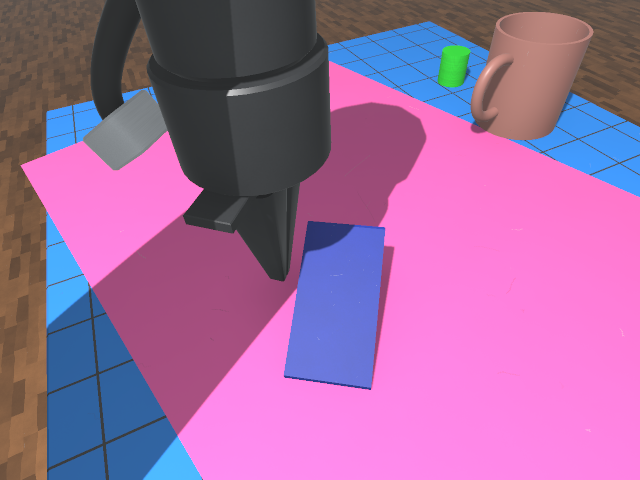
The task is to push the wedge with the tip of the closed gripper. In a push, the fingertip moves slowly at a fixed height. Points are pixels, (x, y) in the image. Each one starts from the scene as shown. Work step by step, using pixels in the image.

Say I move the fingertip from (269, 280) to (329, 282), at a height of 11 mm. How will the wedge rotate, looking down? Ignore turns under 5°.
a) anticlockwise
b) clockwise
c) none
Center of mass: (340, 288)
Looking along the push, its line passes 8 mm left of the center of mass.
Pushing on the left turns it clockwise.
Answer: b

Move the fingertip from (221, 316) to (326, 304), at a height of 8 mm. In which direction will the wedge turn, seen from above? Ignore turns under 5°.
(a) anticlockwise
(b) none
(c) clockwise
Center of mass: (340, 288)
Looking along the push, its line passes 7 mm right of the center of mass.
Pushing on the right turns it counterclockwise.
Answer: a

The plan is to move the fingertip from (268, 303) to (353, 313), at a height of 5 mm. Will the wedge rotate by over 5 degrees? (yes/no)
Center of mass: (340, 288)
Looking along the push, its line passes 11 mm right of the center of mass.
Pushing on the right turns it counterclockwise.
Answer: yes
